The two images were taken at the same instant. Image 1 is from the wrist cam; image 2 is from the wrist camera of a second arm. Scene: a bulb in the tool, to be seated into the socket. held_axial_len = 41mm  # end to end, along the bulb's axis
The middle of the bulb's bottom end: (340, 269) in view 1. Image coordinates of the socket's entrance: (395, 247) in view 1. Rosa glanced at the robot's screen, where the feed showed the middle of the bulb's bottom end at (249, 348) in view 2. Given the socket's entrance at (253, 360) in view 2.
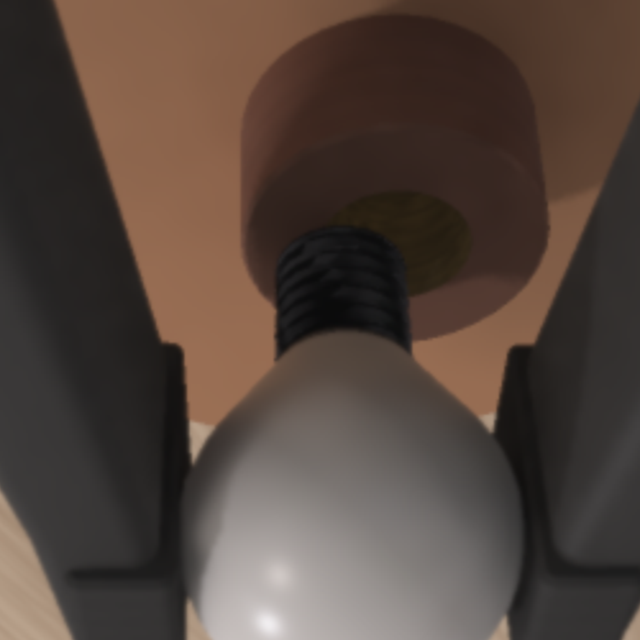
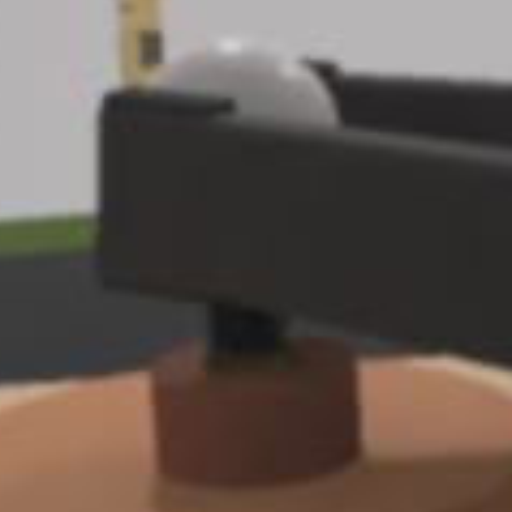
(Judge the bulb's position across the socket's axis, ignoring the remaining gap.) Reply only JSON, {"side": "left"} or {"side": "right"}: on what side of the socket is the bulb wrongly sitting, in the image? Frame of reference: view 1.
{"side": "left"}

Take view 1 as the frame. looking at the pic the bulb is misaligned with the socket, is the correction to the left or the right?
to the right

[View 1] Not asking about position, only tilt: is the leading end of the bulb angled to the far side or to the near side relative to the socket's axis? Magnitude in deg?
0°

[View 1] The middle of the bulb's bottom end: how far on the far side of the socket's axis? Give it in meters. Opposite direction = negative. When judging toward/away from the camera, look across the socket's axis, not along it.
0.0022

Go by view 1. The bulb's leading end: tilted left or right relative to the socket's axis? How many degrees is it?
0°
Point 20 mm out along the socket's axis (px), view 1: (407, 435)
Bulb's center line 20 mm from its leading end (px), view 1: (347, 455)
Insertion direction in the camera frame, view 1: [-0.03, -0.89, 0.46]
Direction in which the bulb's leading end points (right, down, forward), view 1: [-0.03, -0.89, 0.46]
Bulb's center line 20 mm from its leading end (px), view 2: (239, 202)
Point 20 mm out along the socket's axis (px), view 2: (243, 210)
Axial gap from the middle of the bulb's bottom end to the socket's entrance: 0.0001 m
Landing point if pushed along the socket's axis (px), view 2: (249, 349)
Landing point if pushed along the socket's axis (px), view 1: (340, 268)

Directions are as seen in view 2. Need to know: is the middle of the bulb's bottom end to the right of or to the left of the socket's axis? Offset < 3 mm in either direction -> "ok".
ok

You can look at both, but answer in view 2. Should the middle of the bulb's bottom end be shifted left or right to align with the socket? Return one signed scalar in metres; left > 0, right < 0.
-0.0004
